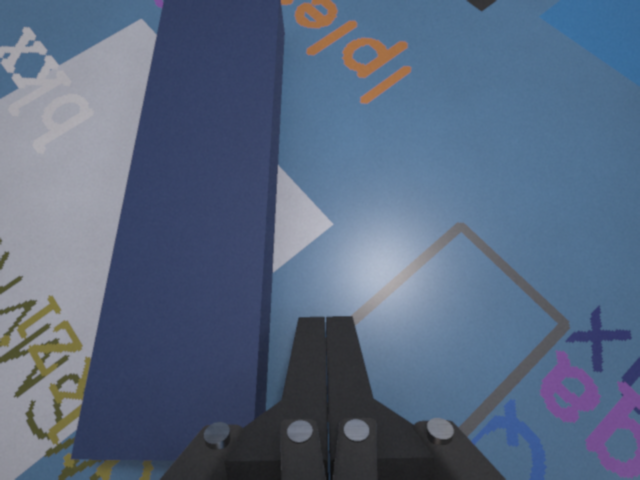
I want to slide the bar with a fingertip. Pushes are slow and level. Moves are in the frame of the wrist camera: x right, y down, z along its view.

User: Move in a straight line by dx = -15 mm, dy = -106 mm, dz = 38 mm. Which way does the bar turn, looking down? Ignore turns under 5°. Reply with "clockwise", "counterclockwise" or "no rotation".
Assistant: no rotation
